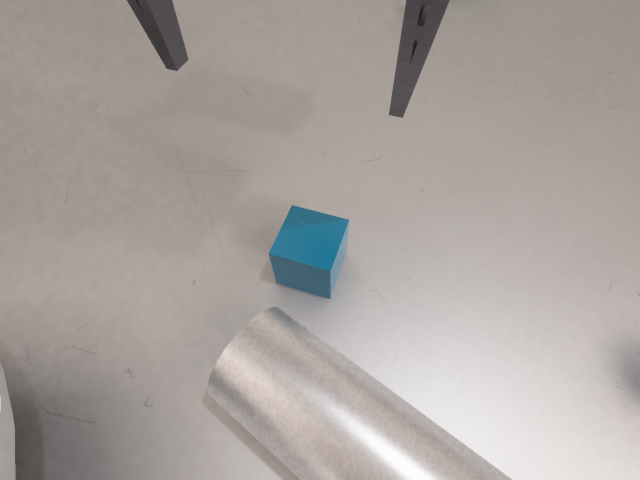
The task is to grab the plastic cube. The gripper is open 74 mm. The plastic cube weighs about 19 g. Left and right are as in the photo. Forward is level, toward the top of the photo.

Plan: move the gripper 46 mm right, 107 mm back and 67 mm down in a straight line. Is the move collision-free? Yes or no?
No
